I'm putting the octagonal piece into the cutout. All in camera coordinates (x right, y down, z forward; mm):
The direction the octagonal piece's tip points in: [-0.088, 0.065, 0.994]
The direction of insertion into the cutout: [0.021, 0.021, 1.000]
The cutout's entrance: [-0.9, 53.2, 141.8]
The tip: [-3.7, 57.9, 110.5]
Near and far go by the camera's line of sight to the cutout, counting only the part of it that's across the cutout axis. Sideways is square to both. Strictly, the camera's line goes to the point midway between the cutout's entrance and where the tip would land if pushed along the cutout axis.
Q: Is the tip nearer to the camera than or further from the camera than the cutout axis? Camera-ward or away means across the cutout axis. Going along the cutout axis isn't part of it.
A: further
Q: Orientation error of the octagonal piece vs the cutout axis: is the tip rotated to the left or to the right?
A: left
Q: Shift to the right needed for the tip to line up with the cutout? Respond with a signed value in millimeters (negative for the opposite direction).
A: 1.7
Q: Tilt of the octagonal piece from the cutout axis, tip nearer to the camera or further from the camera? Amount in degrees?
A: further, 3°
